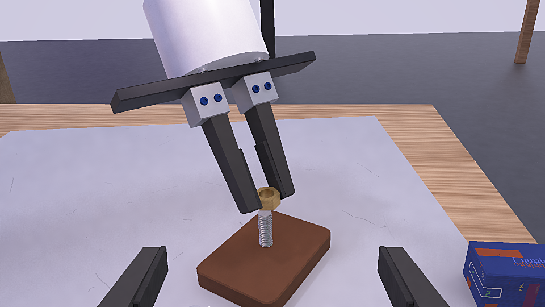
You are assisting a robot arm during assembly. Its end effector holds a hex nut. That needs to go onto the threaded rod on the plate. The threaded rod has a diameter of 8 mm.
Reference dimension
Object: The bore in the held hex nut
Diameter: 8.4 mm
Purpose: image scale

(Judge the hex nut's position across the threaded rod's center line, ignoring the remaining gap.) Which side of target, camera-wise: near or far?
Near.
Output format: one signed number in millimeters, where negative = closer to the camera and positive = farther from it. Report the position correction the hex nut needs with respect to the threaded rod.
3
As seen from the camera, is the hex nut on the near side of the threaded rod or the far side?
near
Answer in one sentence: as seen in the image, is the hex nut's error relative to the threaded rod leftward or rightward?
Its error is rightward.
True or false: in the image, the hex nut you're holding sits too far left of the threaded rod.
False
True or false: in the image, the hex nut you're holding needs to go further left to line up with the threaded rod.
True
